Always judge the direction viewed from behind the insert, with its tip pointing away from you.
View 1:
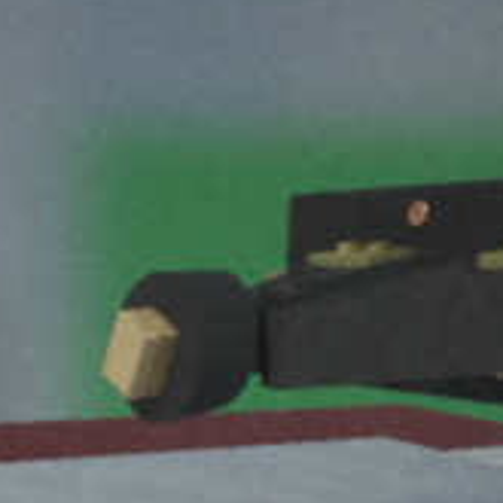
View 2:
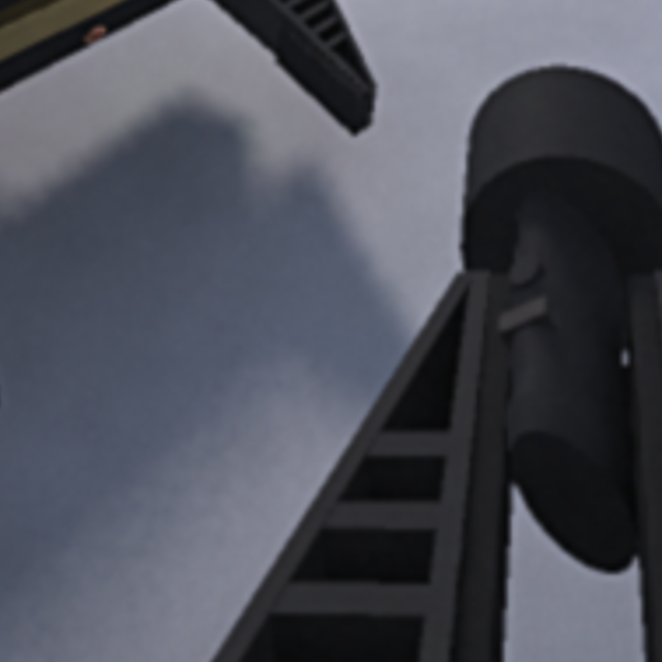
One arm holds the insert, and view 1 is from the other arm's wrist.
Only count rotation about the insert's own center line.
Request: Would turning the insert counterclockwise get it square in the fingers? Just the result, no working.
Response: No
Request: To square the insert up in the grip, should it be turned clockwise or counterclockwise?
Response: Clockwise
